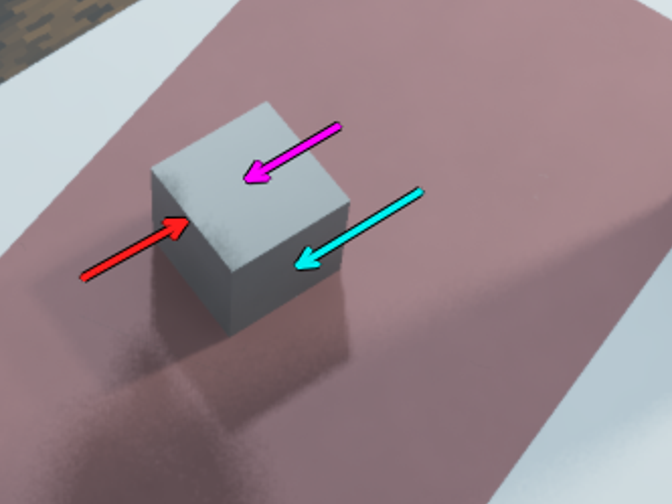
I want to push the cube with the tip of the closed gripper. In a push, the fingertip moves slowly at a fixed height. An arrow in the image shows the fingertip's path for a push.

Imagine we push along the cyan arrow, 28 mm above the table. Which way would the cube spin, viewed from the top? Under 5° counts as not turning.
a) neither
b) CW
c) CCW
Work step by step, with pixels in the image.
The push goes from (419, 191) to (299, 265).
In the image, it goes mostly left.
The center of mass is at (248, 220). Projected to the push's height, it's at (247, 224).
The push's line passes below the center of mass.
Pushing left, below the center of mass, turns it clockwise.
Answer: b
